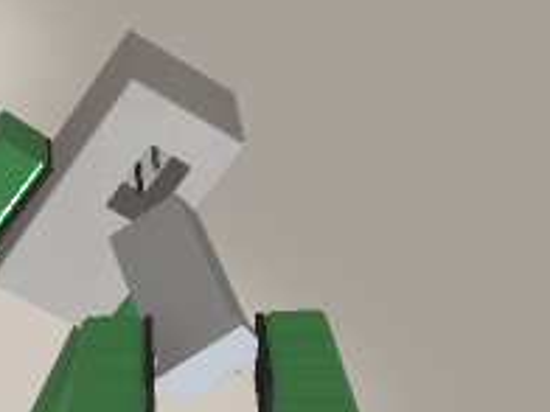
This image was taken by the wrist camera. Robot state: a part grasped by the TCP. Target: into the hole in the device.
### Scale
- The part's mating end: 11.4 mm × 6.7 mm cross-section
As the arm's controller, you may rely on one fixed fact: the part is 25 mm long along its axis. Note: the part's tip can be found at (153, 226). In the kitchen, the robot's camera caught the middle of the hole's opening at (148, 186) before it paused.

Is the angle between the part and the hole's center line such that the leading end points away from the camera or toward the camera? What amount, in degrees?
toward, 15 deg
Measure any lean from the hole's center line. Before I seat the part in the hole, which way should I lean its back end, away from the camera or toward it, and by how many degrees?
Toward the camera, by 15 degrees.
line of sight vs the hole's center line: 29 deg
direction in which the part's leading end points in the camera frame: [-0.29, -0.72, 0.63]
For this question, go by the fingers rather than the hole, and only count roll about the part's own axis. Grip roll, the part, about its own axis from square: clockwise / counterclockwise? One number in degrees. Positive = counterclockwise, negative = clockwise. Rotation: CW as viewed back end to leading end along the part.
30
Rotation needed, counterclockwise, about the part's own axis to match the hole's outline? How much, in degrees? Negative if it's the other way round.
23
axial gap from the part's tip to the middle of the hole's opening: 6.0 mm
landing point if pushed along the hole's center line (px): (152, 204)
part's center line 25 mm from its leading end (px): (212, 363)
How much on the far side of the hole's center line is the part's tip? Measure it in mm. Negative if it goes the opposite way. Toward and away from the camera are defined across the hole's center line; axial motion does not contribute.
2.8
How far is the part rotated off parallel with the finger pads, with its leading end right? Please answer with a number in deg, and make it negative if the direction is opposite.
-16
